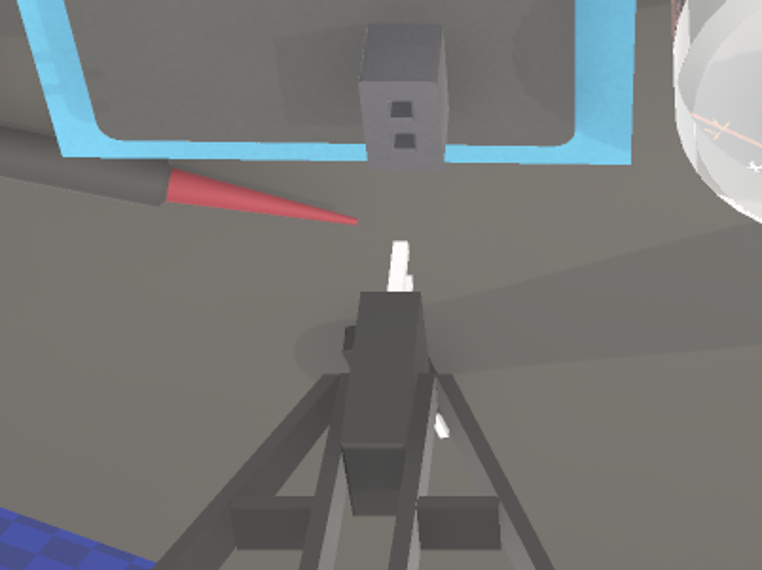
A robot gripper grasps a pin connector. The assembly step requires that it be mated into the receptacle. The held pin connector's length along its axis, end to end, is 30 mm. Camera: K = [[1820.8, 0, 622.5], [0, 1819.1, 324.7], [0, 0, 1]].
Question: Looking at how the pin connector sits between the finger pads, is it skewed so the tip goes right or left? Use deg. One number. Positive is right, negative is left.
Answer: -0.1
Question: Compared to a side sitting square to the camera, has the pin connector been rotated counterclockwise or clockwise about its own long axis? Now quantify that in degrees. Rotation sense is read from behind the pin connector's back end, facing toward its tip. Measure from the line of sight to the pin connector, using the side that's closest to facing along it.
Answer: Counterclockwise, 9.6°
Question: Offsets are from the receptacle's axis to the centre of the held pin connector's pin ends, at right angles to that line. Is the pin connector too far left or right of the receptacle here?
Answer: right
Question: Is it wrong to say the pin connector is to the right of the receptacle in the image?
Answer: No
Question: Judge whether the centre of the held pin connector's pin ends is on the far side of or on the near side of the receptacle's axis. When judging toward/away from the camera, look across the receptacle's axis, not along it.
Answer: Near side
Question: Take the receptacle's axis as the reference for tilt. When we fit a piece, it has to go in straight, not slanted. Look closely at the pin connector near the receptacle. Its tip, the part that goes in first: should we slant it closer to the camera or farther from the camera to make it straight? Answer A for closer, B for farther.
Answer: A
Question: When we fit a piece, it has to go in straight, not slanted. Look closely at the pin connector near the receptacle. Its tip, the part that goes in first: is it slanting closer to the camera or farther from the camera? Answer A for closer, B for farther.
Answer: B
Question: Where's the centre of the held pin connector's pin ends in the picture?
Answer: x=403, y=264
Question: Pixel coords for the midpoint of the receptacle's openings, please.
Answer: x=402, y=127
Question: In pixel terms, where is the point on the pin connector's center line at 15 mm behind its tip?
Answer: x=391, y=368
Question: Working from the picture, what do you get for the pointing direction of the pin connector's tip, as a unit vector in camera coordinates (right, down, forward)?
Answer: [0.00, -0.73, 0.68]
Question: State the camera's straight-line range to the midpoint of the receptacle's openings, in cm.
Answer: 21.7 cm
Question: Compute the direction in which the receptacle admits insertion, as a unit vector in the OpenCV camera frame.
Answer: [0.00, -0.75, 0.66]
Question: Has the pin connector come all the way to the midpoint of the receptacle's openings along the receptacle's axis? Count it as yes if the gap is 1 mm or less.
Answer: No
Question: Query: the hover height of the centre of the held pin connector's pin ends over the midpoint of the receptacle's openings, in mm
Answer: 25.6 mm
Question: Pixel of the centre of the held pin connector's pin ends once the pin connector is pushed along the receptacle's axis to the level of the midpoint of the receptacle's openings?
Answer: x=420, y=103
